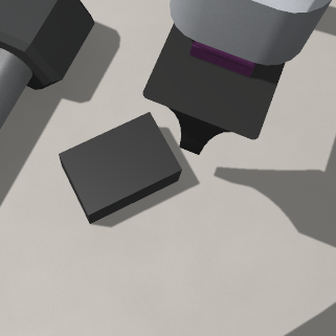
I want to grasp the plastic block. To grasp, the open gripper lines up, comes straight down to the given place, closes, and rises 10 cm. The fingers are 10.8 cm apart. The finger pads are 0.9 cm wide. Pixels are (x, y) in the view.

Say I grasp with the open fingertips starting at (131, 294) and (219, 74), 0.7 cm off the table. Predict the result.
It slips out as the fingers close.
